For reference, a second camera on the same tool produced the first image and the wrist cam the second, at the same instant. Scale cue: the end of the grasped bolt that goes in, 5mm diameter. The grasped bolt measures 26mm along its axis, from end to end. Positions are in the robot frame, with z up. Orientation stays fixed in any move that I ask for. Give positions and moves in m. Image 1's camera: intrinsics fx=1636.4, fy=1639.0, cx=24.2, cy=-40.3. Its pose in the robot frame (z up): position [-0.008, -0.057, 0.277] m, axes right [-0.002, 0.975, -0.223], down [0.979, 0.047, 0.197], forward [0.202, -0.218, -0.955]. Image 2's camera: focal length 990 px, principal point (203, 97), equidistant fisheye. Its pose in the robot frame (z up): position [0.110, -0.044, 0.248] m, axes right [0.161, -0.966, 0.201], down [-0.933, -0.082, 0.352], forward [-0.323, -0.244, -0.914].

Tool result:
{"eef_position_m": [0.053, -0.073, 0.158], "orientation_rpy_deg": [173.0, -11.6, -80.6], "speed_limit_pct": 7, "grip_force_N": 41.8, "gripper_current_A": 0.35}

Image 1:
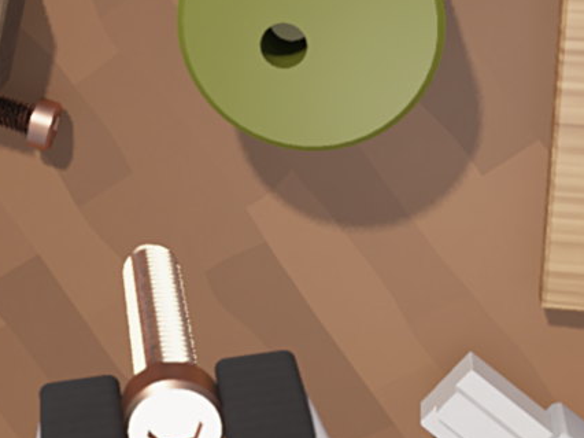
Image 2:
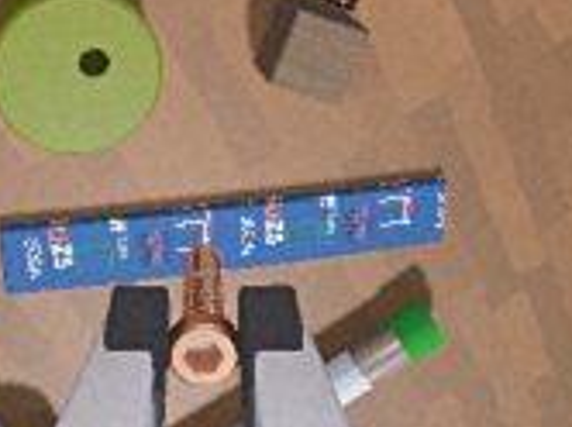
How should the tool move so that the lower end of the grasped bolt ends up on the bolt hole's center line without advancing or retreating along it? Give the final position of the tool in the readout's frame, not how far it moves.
[0.052, -0.067, 0.158]
